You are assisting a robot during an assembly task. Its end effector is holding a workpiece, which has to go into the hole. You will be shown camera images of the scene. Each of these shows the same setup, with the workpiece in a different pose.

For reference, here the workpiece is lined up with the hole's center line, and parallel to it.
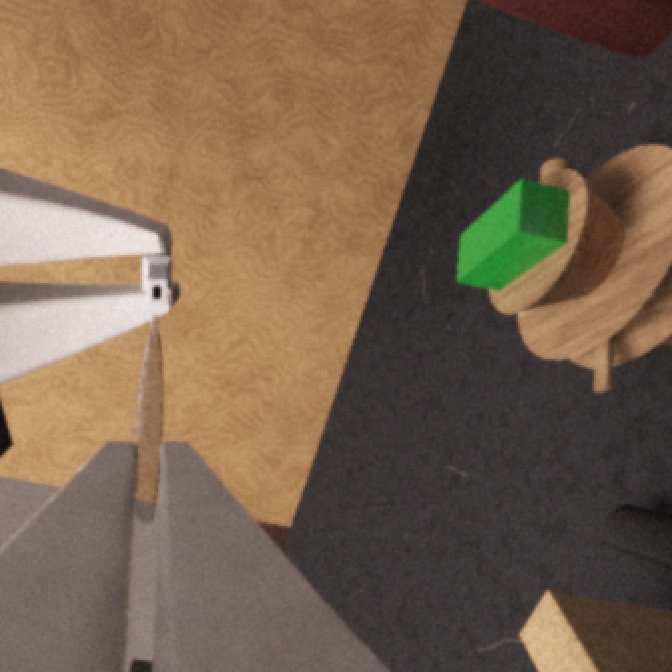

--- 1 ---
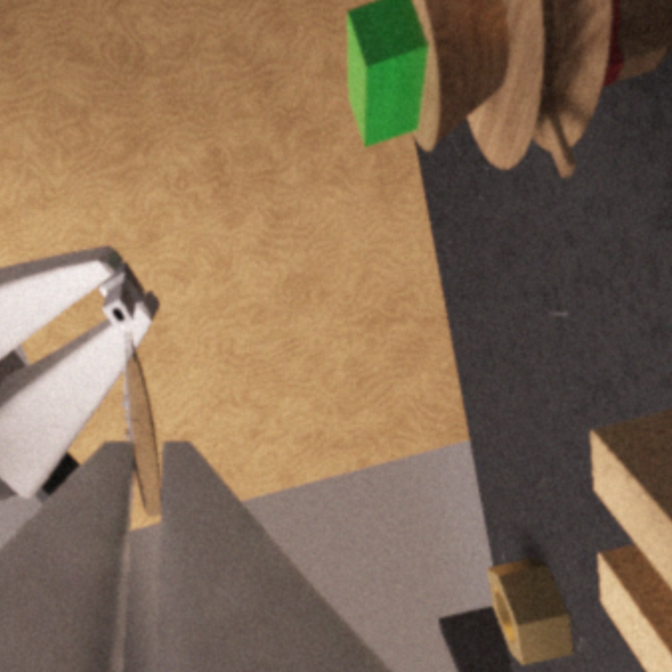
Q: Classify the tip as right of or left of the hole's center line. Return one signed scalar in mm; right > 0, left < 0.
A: +3.0
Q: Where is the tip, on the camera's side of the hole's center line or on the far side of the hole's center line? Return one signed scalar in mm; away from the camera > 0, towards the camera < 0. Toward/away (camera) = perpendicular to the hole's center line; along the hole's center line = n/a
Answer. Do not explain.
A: +0.6
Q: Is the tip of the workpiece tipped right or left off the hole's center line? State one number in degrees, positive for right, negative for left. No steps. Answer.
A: -5.3
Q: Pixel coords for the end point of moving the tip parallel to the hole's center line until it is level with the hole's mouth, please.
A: (129, 318)
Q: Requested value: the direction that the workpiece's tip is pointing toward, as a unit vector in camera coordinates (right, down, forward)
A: [-0.10, -0.49, 0.87]

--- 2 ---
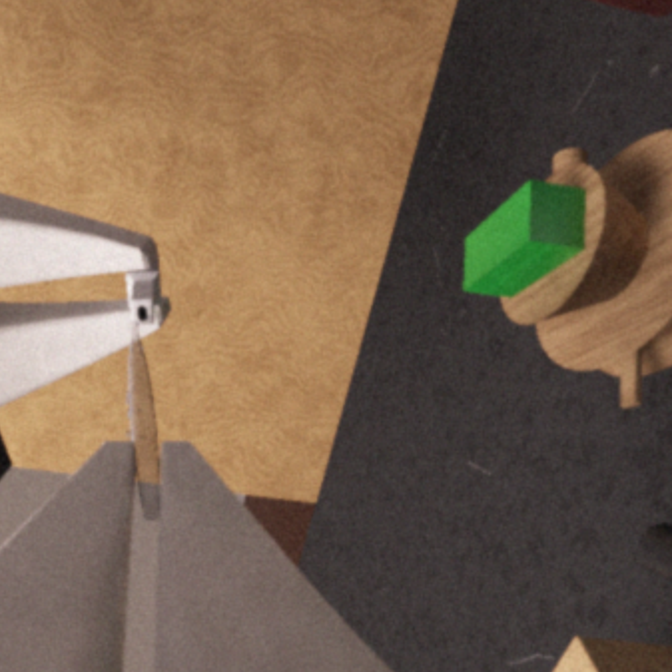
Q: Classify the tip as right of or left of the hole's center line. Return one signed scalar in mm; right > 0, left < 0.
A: -1.7
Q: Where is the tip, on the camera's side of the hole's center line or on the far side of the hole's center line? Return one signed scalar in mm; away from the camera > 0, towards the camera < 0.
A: +2.6
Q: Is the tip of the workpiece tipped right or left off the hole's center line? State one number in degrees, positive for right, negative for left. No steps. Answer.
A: -4.1
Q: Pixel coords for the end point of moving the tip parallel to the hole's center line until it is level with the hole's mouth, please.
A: (134, 322)
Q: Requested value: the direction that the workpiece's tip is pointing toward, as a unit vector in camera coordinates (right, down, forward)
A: [-0.08, -0.53, 0.85]

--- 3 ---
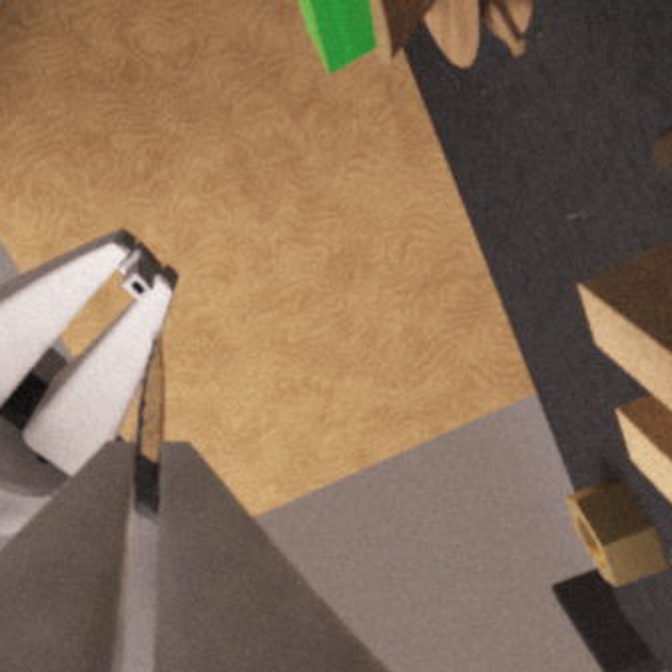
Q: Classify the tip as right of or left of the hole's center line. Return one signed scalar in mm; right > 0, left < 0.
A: +6.0
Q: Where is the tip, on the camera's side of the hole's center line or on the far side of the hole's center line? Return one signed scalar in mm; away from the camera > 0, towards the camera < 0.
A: +2.0
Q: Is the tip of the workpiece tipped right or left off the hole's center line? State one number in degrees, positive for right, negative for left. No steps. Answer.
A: +0.5
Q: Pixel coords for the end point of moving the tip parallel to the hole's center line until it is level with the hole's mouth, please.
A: (159, 297)
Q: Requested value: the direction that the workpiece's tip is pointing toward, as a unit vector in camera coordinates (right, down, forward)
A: [0.01, -0.50, 0.87]

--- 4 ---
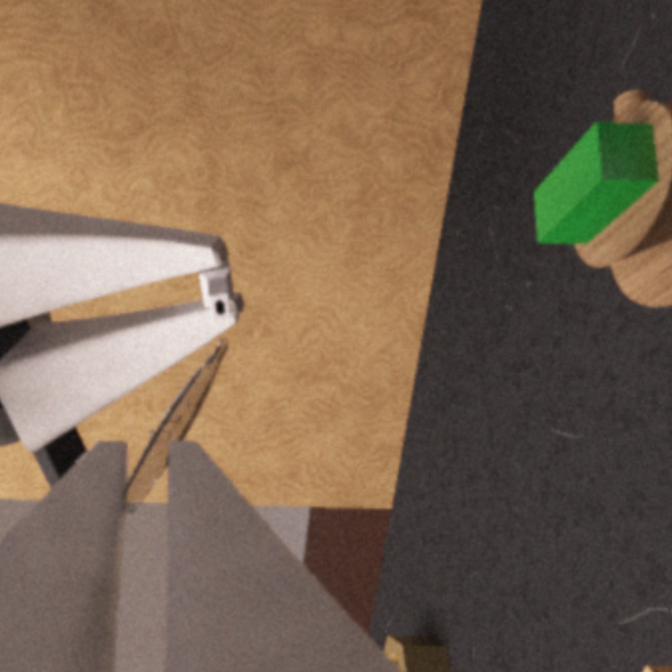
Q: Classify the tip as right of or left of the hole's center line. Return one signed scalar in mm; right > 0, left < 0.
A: +0.2
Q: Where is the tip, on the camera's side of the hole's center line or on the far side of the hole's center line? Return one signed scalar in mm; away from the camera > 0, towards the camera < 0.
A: +4.2
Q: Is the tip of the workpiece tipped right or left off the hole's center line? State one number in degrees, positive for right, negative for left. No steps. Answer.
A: +13.9
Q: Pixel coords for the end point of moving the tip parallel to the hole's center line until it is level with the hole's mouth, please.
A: (223, 322)
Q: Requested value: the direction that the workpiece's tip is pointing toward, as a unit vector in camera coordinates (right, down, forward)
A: [0.26, -0.46, 0.85]

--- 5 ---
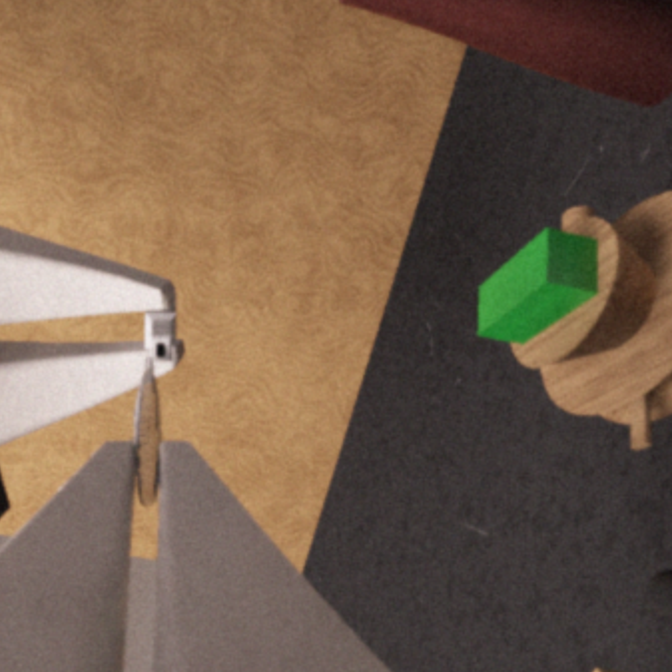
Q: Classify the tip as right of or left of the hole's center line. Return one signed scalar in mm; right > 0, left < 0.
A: -2.7
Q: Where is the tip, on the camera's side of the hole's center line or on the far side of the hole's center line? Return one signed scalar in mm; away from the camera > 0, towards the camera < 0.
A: +2.7
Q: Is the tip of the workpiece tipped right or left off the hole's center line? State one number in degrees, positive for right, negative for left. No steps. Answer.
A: -0.6
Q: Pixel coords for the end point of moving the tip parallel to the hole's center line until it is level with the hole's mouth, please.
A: (149, 359)
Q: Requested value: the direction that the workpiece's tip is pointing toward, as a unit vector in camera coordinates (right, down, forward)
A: [-0.03, -0.39, 0.92]

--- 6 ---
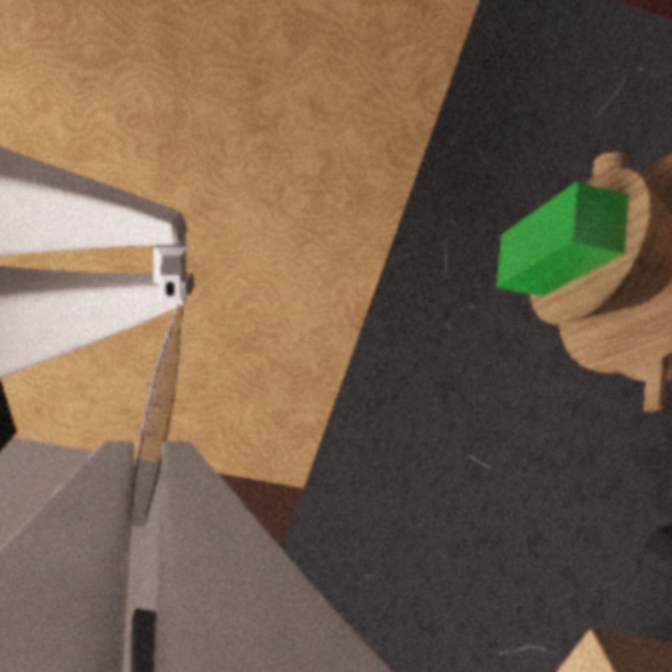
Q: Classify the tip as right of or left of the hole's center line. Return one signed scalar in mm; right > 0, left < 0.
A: +2.2
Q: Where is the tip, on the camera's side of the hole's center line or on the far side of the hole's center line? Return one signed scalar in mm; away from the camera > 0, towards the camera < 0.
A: +2.5
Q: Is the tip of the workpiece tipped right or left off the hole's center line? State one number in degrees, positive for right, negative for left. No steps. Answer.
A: +5.1
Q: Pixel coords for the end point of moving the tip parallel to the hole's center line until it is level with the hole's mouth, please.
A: (179, 298)
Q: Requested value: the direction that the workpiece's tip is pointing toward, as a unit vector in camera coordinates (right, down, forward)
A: [0.09, -0.59, 0.80]

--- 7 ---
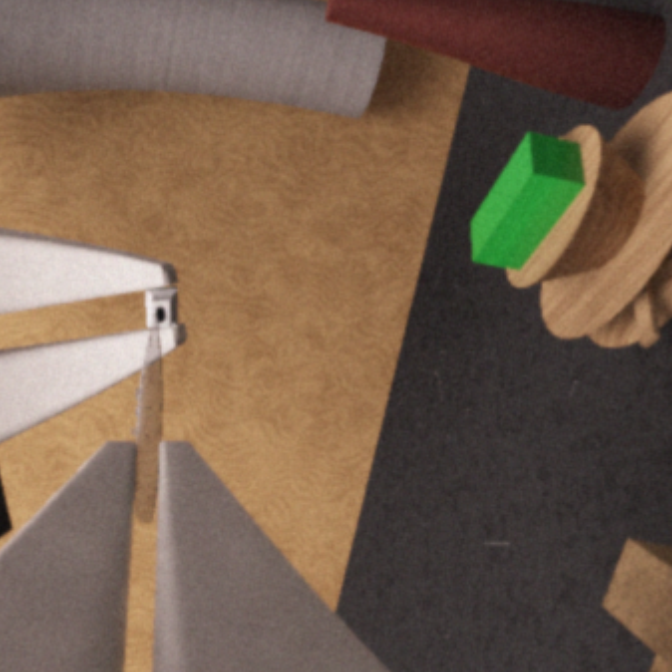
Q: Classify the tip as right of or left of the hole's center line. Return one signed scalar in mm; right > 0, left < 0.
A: -1.1
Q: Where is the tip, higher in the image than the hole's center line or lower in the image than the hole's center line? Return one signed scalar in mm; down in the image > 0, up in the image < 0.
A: +0.3
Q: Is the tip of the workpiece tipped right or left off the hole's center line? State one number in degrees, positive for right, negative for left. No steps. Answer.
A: -0.9
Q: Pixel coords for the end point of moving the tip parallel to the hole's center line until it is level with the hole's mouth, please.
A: (156, 315)
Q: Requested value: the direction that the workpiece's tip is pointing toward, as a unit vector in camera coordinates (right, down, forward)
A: [0.00, -0.55, 0.83]
